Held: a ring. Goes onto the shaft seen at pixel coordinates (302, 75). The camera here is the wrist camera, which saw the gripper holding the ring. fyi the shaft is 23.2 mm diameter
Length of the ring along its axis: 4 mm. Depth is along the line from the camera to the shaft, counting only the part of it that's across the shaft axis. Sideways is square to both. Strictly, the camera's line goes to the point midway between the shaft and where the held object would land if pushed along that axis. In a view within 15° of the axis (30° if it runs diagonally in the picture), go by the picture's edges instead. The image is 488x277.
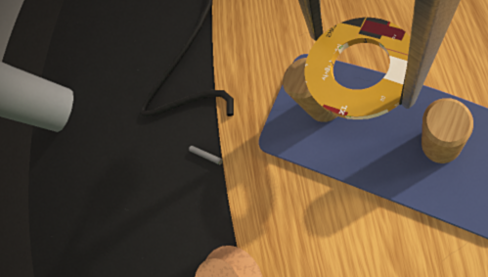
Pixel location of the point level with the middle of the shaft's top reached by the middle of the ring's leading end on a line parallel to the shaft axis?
(365, 76)

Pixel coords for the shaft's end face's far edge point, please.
(294, 62)

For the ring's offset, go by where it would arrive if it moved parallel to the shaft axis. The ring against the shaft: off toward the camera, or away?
toward the camera

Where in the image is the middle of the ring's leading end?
(361, 67)

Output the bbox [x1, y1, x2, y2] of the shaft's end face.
[284, 59, 320, 93]
